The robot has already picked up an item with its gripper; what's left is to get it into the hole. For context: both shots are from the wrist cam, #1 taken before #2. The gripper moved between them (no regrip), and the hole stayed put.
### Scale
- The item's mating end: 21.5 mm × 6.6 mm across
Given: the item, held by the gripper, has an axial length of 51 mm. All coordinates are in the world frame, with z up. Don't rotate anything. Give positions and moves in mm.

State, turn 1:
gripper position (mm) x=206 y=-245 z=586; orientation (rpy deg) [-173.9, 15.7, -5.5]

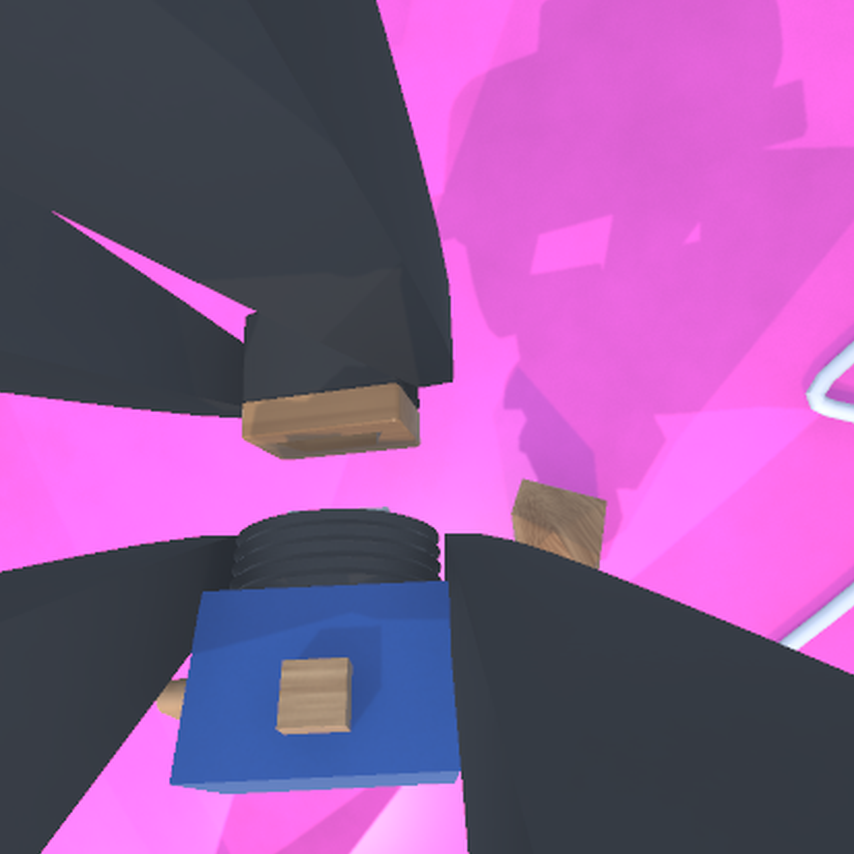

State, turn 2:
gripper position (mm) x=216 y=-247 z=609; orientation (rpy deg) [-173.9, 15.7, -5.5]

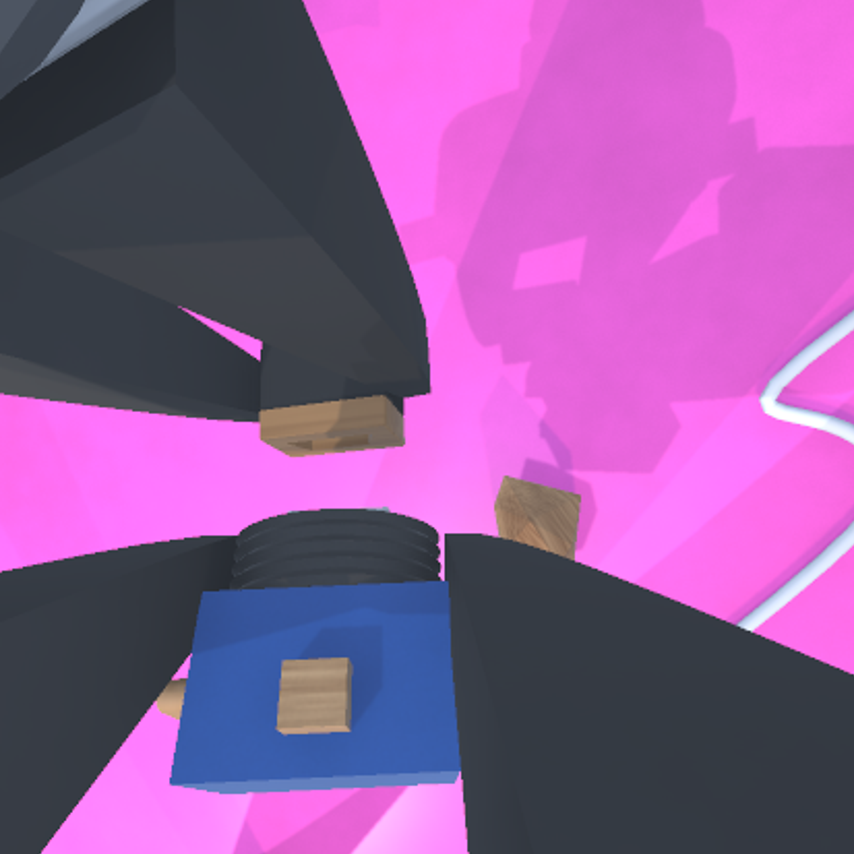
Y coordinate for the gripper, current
-247 mm
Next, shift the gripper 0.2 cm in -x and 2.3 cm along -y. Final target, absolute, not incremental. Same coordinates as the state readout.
x=214 y=-270 z=609
